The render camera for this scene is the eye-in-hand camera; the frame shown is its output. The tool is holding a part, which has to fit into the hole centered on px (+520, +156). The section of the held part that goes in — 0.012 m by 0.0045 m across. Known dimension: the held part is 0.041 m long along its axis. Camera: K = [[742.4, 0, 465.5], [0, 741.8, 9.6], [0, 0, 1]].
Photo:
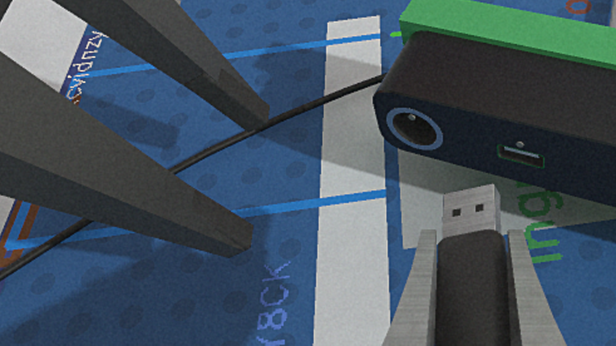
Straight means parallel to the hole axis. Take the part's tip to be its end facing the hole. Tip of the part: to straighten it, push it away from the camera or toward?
Toward
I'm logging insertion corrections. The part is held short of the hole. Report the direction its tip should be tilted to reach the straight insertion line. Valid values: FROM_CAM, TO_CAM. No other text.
TO_CAM
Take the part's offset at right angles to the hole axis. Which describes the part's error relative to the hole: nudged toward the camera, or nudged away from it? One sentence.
It's nudged toward the camera.
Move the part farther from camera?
Yes
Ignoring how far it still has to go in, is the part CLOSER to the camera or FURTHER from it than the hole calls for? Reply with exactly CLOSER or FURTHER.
CLOSER
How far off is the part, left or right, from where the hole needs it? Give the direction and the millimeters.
8 mm left
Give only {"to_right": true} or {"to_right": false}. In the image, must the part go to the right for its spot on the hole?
{"to_right": true}
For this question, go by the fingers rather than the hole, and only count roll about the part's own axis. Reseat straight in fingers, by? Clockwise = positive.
+20°
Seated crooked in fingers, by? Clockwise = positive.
-20°
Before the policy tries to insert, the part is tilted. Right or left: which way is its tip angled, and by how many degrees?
Left, 20 degrees
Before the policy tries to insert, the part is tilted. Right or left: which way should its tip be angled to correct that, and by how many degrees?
Right, 20 degrees
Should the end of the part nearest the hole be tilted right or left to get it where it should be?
right
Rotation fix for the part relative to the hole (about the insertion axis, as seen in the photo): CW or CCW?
CW
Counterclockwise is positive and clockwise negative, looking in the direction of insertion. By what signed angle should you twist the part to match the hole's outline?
-15°
